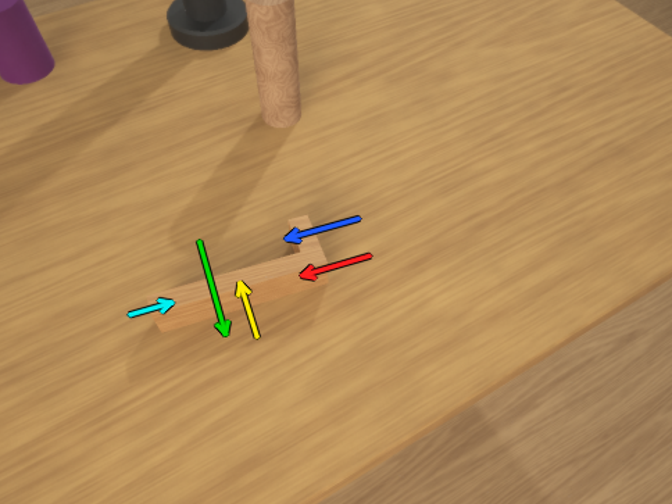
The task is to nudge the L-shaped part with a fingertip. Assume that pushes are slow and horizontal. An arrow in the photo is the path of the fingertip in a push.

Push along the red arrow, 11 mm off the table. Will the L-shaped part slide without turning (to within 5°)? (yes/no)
yes
